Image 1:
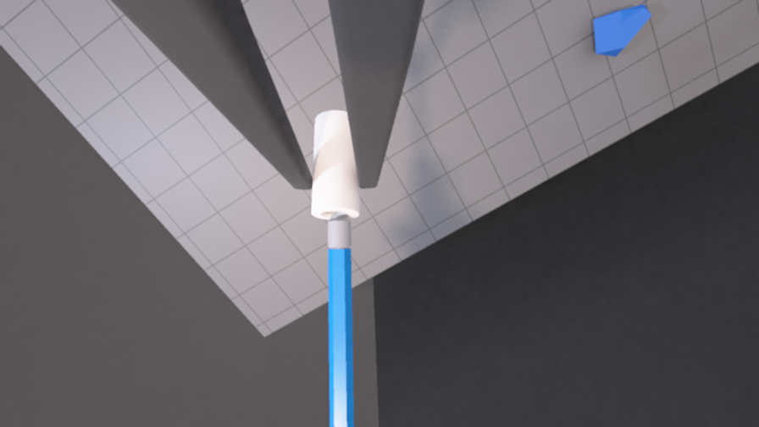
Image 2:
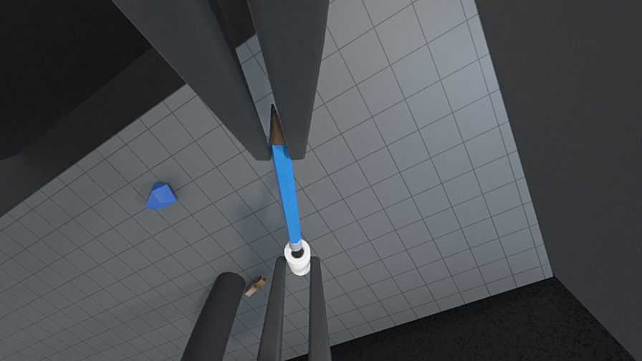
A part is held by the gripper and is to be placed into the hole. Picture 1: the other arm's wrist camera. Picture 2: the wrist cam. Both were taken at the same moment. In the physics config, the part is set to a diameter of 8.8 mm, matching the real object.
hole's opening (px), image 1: x=335, y=214
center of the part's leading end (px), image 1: x=339, y=218
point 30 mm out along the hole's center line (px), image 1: x=334, y=297
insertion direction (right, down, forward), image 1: [-0.02, -0.97, 0.24]
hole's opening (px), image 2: x=297, y=250
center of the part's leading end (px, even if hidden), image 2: x=295, y=246
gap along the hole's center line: 0.8 mm
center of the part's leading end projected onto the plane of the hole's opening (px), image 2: x=296, y=246
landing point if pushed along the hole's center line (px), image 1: x=339, y=216
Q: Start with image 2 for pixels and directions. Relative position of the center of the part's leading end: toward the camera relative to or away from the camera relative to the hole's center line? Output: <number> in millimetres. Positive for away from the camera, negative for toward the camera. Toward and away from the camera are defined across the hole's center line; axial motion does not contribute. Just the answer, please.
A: 3.2
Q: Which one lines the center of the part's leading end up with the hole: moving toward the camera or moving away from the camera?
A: toward
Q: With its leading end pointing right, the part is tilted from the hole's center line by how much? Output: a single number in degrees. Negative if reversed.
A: -3
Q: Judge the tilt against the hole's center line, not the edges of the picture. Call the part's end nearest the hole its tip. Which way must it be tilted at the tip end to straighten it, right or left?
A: right
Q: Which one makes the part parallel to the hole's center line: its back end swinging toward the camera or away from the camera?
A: toward
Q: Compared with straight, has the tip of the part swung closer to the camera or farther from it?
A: closer
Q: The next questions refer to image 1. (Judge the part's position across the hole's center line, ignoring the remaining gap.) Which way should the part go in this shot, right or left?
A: It should go left.
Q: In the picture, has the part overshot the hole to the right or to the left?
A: It has overshot to the right.
